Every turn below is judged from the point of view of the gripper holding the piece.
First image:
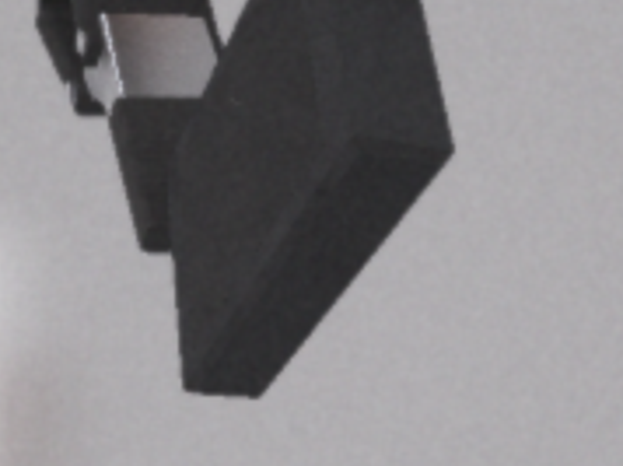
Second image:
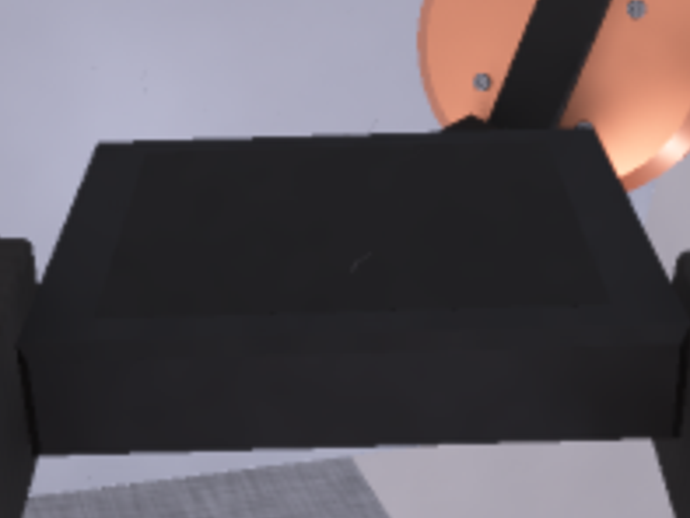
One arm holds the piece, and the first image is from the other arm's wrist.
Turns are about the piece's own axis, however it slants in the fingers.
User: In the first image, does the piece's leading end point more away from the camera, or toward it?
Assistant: toward

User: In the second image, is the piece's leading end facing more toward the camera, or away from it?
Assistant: away

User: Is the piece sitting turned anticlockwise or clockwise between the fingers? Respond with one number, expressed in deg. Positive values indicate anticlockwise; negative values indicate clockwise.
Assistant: 3
